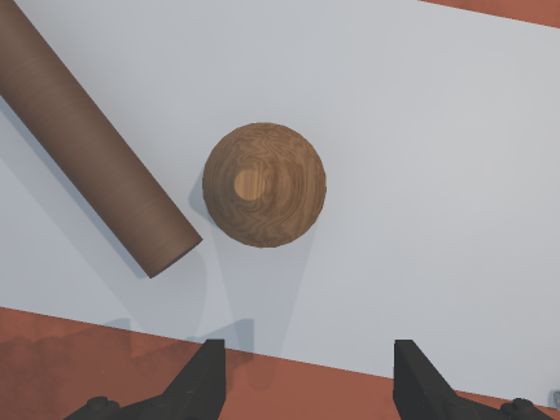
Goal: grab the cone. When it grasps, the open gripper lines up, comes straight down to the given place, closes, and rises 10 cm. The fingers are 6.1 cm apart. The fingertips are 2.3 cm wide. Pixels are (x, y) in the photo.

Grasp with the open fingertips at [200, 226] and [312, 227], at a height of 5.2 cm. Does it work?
No.
